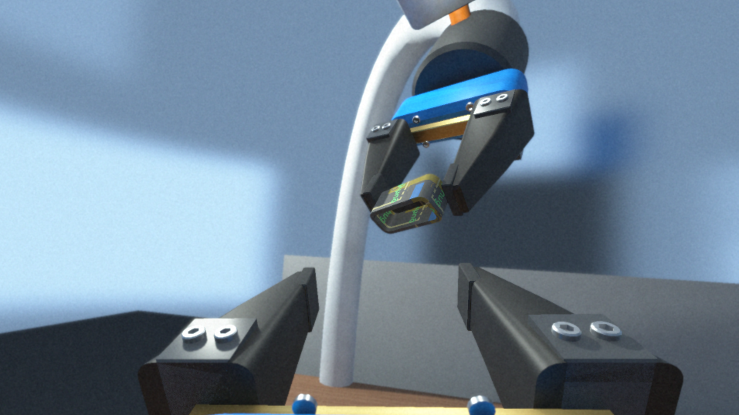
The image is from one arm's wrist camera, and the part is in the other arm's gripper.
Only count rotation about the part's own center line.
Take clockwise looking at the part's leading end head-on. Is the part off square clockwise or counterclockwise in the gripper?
Counterclockwise
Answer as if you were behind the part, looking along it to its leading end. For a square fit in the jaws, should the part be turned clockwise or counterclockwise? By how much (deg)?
Counterclockwise, 16 deg
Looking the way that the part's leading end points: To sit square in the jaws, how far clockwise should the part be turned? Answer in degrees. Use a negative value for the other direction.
-16
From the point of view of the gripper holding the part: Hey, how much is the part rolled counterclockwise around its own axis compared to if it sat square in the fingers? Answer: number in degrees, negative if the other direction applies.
-16
